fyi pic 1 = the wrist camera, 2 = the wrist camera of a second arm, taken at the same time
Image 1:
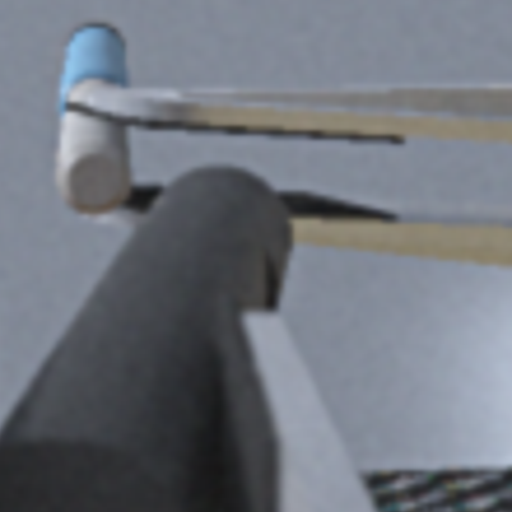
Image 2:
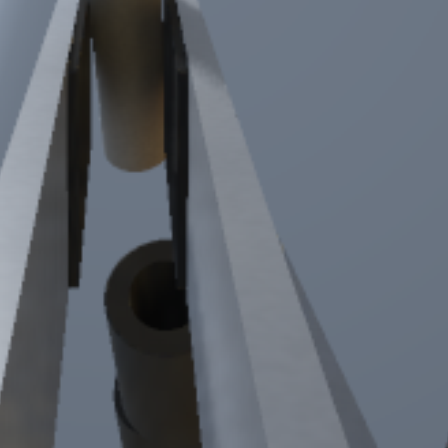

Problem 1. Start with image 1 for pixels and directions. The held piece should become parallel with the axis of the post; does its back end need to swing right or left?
right
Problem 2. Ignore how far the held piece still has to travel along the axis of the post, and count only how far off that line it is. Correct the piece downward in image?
No
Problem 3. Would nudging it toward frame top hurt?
No
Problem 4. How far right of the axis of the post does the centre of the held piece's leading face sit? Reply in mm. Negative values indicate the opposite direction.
11.9
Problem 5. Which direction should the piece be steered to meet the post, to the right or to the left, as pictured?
It should be steered to the left.
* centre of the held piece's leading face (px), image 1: [220, 235]
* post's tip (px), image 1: [94, 179]
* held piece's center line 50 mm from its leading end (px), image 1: [162, 369]
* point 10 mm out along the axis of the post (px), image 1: [93, 197]
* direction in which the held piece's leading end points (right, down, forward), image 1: [0.15, -0.12, 0.98]
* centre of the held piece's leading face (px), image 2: [166, 294]
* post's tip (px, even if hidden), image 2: [137, 152]
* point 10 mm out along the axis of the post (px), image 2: [141, 209]
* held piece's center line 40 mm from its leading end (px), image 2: [181, 439]
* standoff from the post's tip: 9.2 mm
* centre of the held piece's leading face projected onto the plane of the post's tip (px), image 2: [162, 241]
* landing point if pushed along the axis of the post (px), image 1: [214, 218]
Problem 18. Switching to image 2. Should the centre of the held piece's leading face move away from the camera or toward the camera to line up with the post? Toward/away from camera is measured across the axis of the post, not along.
away
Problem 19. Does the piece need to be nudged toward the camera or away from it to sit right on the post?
Away from it
